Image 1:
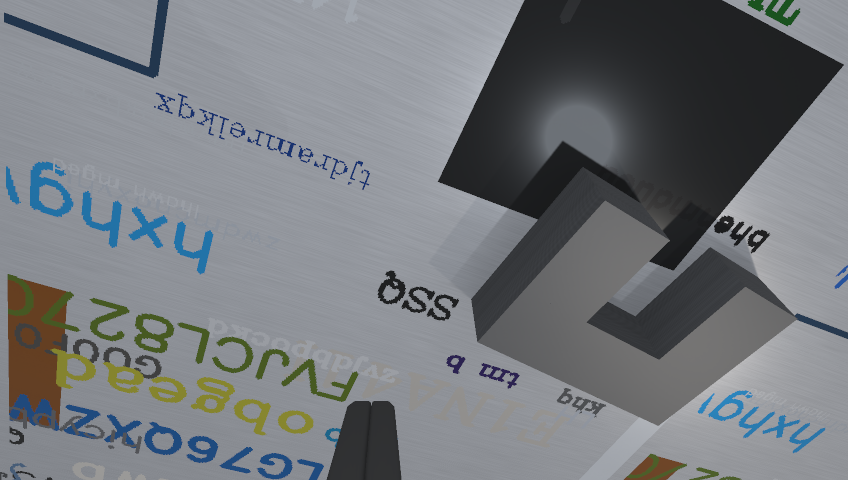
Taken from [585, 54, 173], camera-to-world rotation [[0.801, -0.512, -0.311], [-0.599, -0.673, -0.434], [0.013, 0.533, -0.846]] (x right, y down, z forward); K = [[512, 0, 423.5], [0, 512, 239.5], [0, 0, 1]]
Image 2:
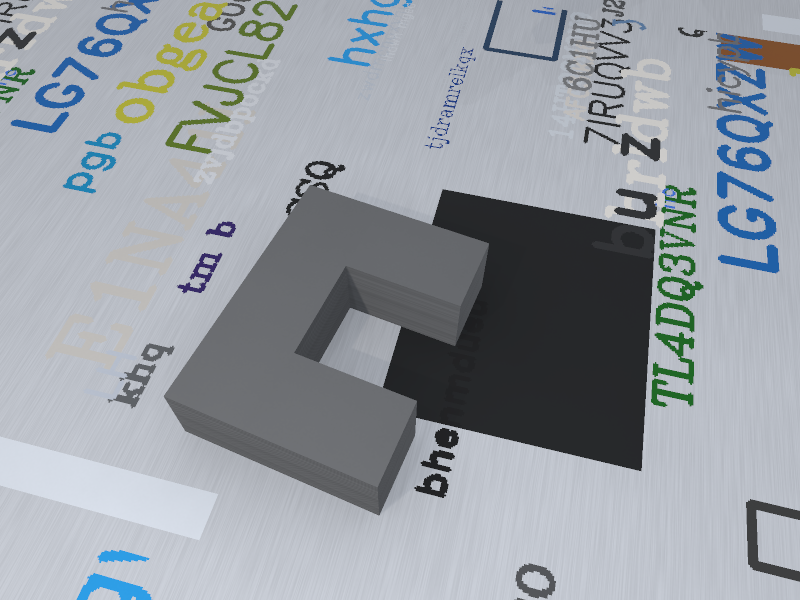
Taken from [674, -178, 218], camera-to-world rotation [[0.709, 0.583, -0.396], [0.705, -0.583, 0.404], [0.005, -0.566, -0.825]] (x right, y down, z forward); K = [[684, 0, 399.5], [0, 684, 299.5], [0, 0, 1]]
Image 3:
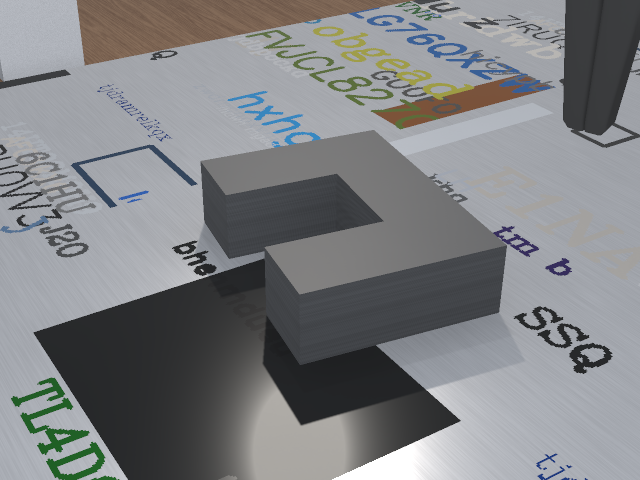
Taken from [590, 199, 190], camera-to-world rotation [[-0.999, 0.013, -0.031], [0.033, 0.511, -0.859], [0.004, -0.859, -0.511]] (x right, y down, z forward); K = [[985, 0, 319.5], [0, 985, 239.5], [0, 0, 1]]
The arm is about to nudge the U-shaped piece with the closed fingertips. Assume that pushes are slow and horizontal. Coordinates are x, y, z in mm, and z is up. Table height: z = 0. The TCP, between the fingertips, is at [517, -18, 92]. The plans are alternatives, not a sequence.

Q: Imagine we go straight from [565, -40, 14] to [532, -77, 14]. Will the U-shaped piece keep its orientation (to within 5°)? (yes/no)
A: no

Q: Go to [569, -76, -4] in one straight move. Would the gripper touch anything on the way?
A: Yes.

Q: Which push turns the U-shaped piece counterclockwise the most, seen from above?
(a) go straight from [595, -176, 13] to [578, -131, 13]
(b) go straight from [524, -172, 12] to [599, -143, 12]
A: (b)
